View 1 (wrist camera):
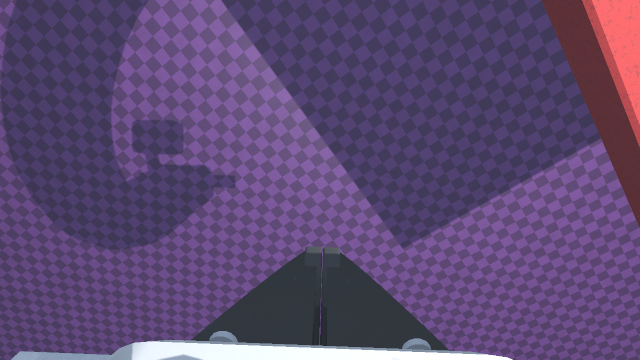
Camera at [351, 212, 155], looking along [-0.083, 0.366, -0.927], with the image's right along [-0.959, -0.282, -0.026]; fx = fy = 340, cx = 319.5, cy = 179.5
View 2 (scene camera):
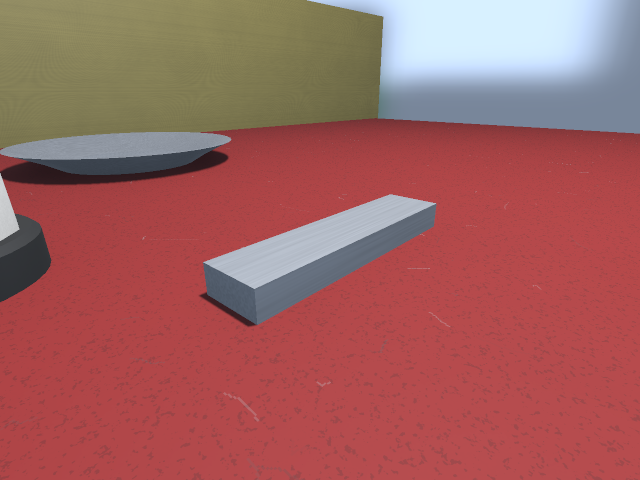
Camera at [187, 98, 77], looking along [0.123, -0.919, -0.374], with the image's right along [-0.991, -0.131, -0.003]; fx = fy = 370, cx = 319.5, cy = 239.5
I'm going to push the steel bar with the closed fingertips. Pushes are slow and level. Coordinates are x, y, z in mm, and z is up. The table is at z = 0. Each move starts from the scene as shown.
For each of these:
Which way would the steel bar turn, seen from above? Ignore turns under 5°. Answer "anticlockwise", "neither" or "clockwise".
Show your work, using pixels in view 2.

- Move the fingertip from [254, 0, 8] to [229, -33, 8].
Center of mass: [343, 240]
Path: [161, 313] to [260, 273]
The line of the push goes through the center of mass.
That leaves almost no lever to turn it.
Answer: neither

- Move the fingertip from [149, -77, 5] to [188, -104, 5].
Center of mass: [343, 240]
Path: [442, 247] to [364, 226]
Looking along the push, its line passes 30 mm right of the center of mass.
Pushing on the right turns it counterclockwise.
Answer: anticlockwise

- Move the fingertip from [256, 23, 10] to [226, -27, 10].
Center of mass: [343, 240]
Path: [110, 353] to [264, 275]
The line of the push goes through the center of mass.
That leaves almost no lever to turn it.
Answer: neither
